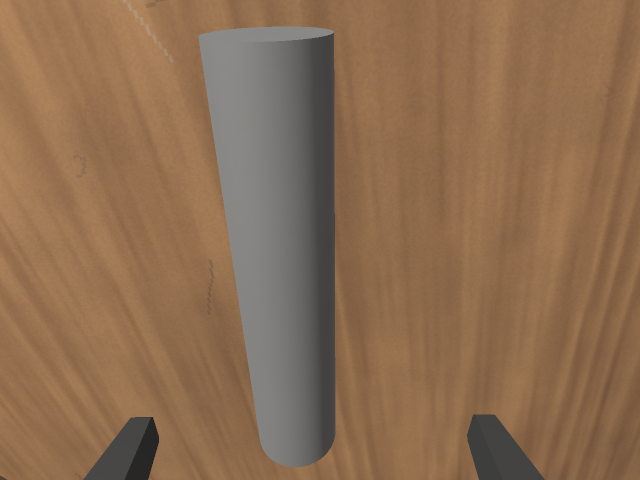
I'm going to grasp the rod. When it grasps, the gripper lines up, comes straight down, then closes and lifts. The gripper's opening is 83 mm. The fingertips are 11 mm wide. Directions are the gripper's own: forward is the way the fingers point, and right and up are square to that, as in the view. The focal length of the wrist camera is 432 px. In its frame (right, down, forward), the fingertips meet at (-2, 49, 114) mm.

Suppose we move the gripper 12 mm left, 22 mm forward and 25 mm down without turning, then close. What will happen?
It's held firmly, and lifts cleanly.
